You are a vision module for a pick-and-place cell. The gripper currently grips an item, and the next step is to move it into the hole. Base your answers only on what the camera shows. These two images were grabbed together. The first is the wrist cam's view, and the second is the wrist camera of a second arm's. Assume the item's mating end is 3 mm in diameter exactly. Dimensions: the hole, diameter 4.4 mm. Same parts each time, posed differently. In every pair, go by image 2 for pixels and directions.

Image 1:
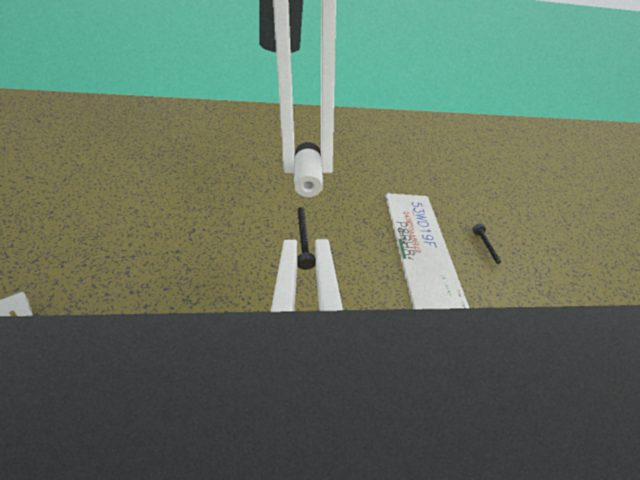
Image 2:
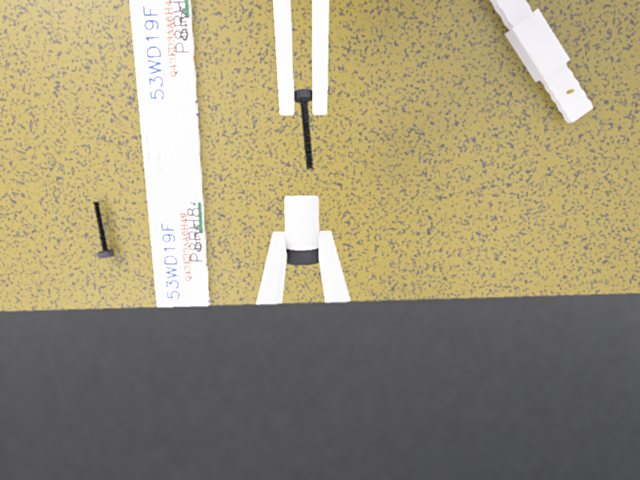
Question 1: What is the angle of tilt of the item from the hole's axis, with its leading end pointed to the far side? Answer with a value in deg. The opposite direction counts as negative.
-4

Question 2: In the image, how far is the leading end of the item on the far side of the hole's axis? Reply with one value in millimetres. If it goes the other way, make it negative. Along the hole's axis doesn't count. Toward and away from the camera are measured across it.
+4
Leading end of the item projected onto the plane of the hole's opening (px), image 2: (310, 196)

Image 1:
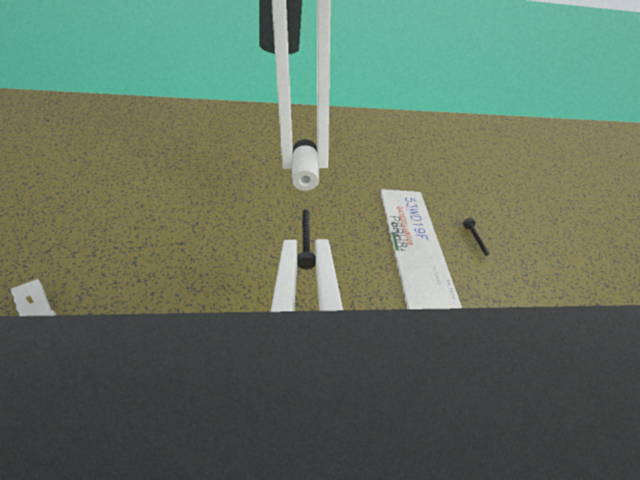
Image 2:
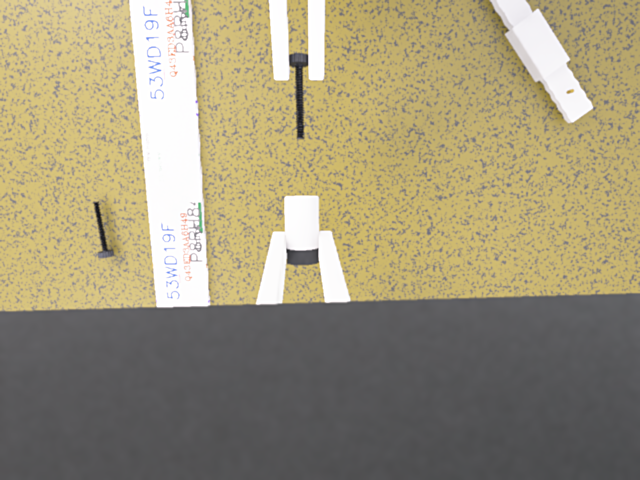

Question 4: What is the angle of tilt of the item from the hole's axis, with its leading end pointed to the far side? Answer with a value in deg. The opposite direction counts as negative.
0

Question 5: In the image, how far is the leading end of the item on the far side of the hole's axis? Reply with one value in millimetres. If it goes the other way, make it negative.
0
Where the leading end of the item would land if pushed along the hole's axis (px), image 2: (301, 196)

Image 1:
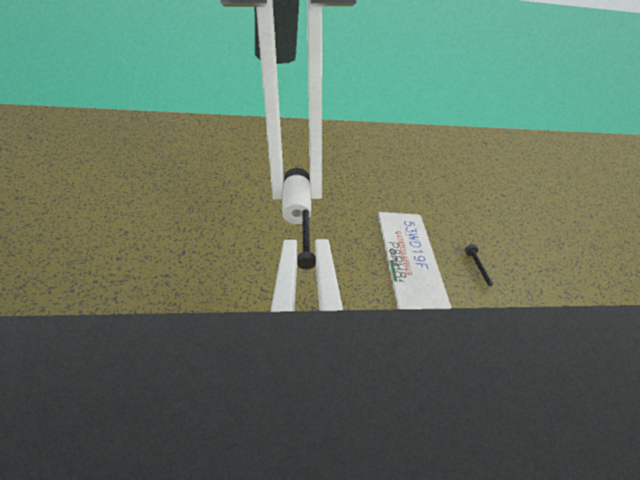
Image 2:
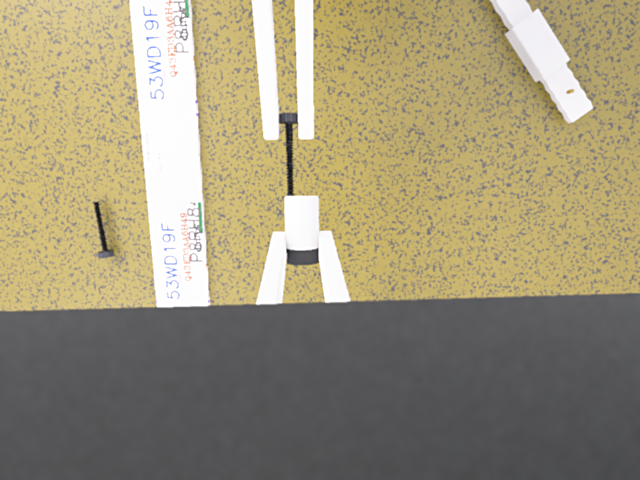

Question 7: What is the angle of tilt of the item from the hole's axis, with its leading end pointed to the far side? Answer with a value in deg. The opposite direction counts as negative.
0

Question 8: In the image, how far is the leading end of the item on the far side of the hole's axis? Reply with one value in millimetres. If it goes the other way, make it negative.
-2
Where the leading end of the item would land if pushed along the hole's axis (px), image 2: (290, 196)

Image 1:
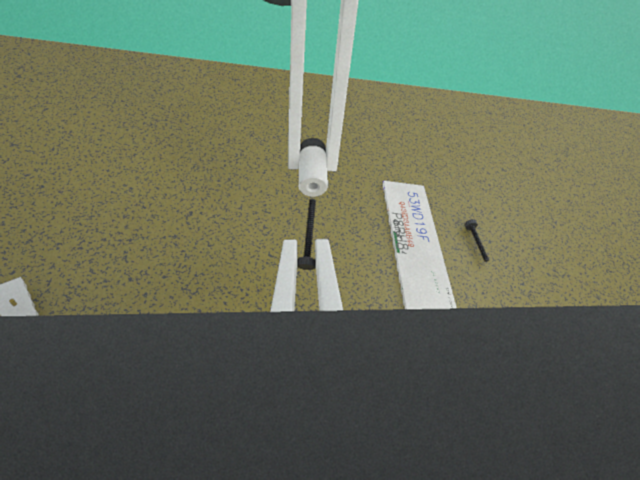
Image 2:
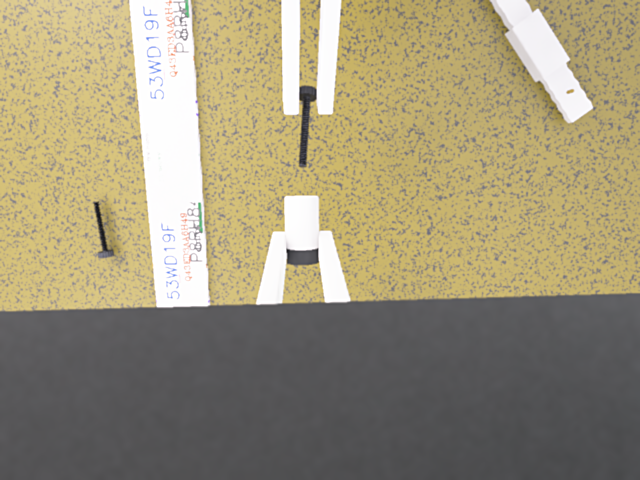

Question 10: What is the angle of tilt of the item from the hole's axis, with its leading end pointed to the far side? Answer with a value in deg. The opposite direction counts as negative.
-14

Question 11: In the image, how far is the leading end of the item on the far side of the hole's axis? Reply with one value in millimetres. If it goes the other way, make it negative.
-4
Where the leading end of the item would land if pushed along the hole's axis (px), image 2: (303, 196)

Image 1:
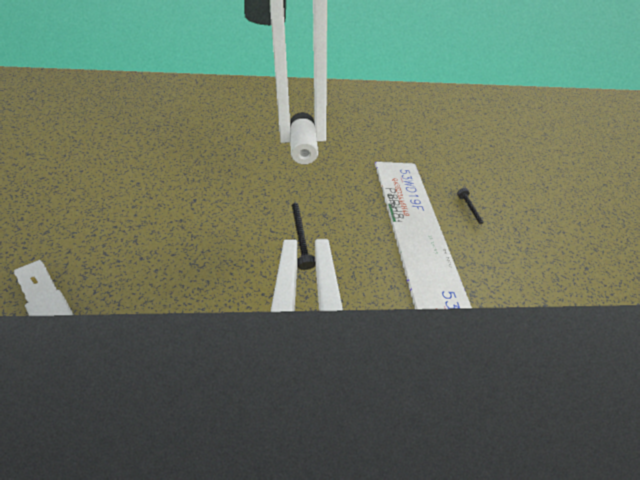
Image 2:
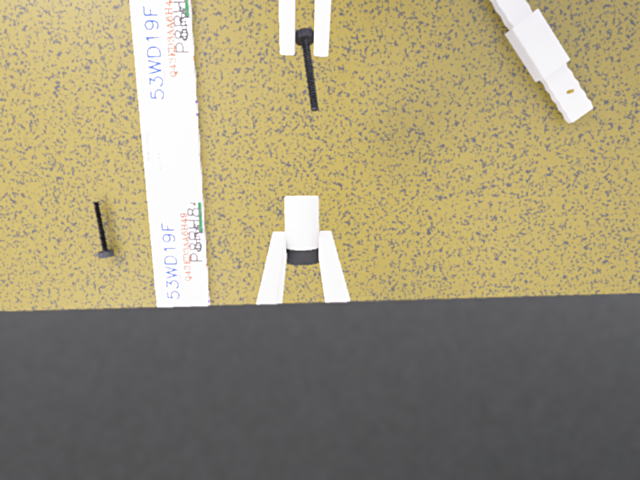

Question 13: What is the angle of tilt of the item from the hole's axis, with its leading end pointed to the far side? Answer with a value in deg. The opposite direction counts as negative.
-10

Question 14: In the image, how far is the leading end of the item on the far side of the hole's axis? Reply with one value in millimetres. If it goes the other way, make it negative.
+1
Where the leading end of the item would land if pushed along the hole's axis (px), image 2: (316, 196)

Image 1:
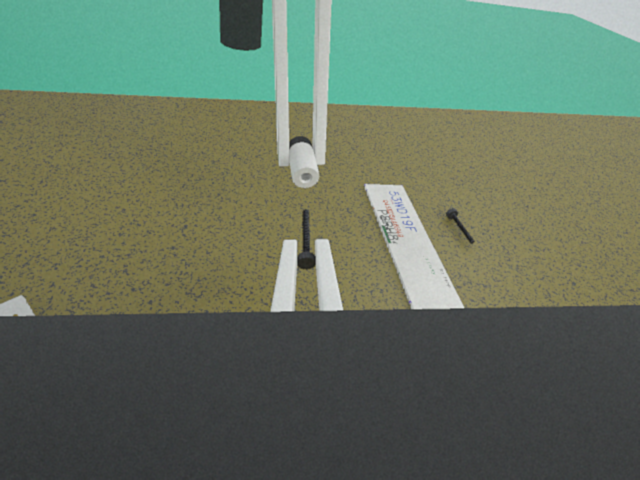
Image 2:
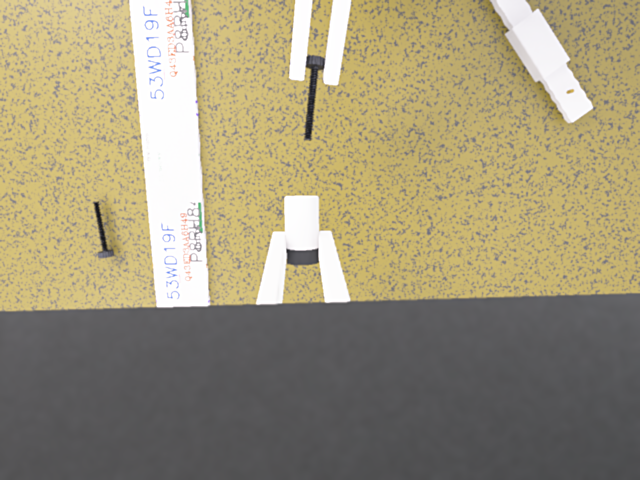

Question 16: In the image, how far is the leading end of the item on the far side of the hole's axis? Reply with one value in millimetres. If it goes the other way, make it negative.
+2
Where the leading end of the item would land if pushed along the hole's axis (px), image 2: (308, 196)
